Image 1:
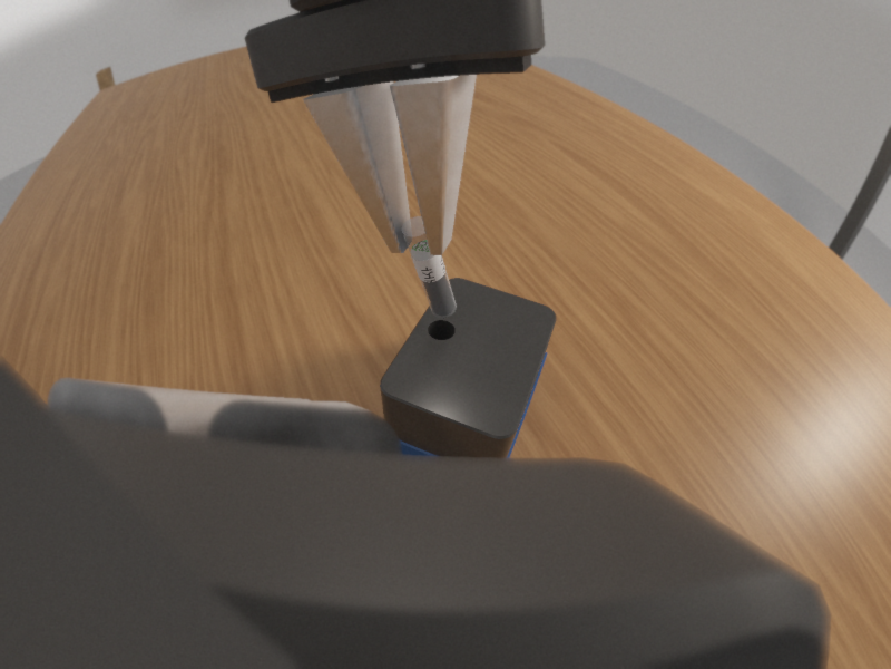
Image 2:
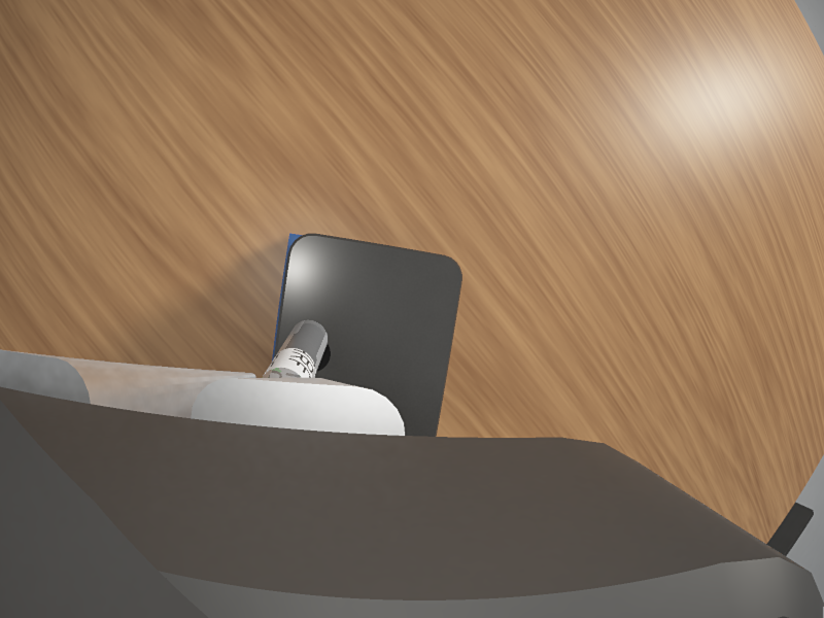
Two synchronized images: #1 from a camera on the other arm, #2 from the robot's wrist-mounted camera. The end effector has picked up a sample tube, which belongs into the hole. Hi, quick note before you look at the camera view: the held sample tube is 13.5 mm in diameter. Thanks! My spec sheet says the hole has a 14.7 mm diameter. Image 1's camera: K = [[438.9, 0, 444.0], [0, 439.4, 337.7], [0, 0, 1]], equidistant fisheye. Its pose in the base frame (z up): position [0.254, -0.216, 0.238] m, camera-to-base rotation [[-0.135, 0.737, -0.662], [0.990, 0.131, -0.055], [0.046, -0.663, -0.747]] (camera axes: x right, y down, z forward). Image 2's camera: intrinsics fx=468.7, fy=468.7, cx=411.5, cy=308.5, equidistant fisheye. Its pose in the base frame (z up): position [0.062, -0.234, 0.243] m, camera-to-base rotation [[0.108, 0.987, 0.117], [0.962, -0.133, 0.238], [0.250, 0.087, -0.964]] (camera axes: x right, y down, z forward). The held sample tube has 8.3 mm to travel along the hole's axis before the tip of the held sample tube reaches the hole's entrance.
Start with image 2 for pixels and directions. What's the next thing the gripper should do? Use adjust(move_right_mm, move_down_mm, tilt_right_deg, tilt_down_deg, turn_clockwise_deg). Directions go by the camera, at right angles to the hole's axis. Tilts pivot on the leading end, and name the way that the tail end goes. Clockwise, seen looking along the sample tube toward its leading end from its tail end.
adjust(0.8, 7.7, 12, -11, 0)
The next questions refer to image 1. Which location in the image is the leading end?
(444, 308)
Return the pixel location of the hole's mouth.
(441, 330)
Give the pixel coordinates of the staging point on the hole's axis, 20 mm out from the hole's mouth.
(443, 303)
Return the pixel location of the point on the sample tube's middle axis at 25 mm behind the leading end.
(434, 278)
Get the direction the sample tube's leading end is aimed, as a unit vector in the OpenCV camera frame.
[0.20, 0.55, 0.81]
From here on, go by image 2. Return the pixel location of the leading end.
(309, 337)
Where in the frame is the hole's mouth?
(311, 353)
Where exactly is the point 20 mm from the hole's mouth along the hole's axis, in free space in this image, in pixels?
(313, 364)
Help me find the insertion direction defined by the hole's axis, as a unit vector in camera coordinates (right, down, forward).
[-0.25, -0.09, 0.96]
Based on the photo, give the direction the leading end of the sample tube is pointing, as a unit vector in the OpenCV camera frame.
[-0.04, -0.27, 0.96]
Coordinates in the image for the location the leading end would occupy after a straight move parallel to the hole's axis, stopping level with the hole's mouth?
(308, 333)
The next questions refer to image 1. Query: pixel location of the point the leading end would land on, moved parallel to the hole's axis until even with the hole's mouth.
(443, 319)
